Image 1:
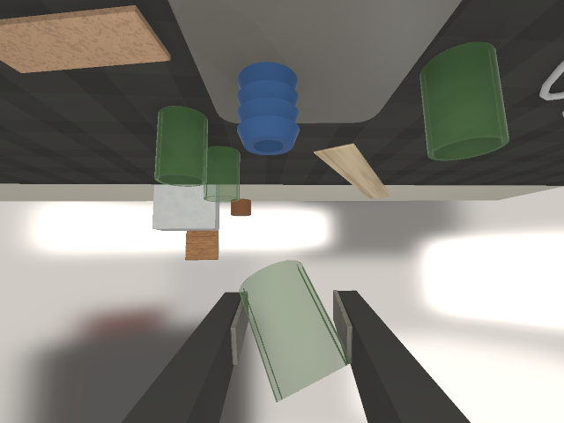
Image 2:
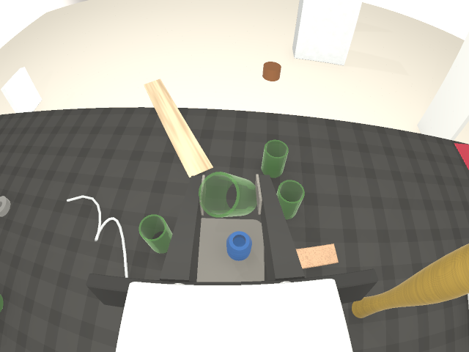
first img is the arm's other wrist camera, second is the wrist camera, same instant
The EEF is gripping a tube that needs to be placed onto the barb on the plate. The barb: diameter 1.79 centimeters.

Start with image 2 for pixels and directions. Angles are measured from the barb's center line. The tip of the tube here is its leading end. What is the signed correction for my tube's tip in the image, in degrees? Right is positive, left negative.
-21°
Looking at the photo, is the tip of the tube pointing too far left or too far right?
It's pointing too far right.
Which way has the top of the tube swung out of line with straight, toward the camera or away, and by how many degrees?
Toward the camera, 29°
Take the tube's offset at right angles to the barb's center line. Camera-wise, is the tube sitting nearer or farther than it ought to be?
farther
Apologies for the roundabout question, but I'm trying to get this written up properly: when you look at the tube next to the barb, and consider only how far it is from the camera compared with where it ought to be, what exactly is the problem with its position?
It's too far from the camera
